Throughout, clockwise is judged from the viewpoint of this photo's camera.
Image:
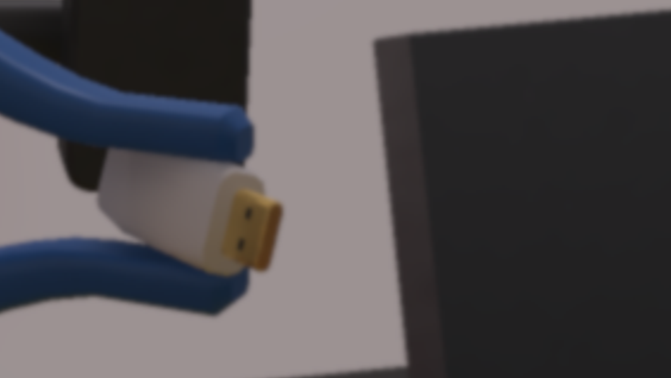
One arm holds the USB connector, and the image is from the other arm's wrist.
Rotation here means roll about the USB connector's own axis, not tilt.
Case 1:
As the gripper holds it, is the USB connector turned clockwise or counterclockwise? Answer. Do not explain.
clockwise
